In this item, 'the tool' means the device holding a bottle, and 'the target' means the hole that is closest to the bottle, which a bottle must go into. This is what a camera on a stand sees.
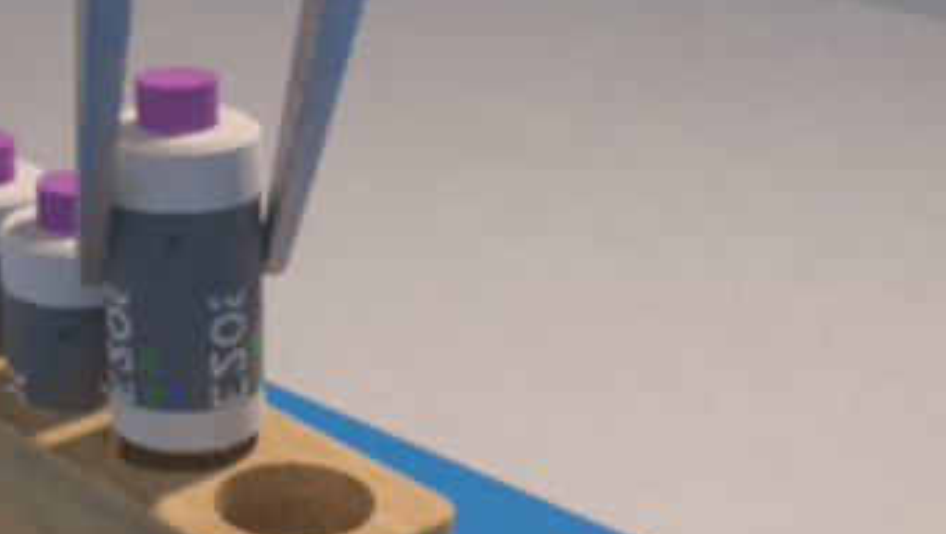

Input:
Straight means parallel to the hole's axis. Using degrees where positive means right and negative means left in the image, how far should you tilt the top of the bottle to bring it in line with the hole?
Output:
2°

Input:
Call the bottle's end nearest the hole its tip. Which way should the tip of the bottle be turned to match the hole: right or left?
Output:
Left

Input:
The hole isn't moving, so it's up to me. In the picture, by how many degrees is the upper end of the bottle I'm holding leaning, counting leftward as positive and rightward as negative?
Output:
2°

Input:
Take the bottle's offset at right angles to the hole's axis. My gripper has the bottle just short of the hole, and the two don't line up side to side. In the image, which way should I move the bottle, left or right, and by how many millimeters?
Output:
Left, 2.3 mm

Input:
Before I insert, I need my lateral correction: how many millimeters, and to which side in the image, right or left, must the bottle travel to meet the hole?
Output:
2.3 mm, left
